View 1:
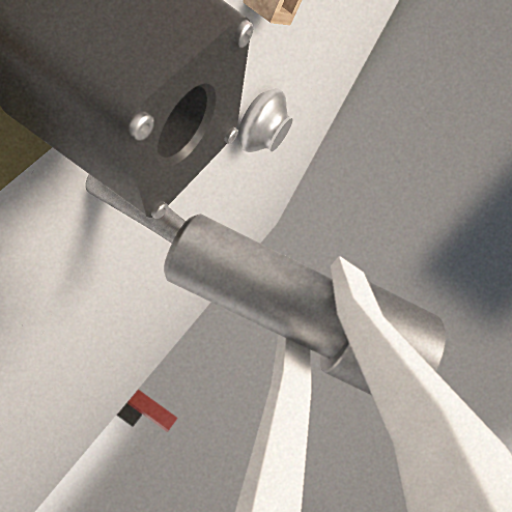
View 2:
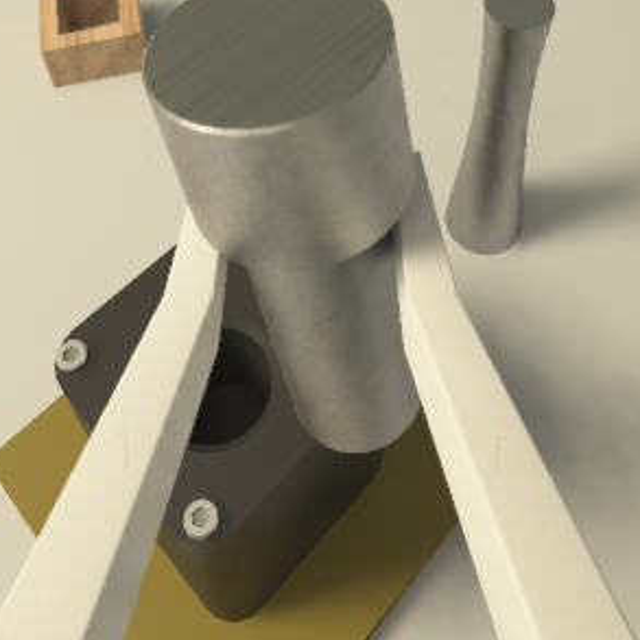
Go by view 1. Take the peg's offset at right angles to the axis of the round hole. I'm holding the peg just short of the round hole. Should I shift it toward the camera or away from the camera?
I should shift it toward the camera.
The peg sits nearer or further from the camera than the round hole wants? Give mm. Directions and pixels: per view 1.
Further, 1.9 mm.
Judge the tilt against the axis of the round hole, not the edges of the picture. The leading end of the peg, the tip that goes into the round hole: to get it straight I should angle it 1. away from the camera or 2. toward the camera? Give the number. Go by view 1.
1
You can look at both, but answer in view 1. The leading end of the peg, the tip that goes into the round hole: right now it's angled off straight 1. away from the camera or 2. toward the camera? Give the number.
2
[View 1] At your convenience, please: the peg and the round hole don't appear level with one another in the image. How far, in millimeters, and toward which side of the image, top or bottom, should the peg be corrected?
Toward the top, 31.7 mm
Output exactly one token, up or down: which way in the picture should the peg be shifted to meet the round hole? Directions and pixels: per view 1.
up
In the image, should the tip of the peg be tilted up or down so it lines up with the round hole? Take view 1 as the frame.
up
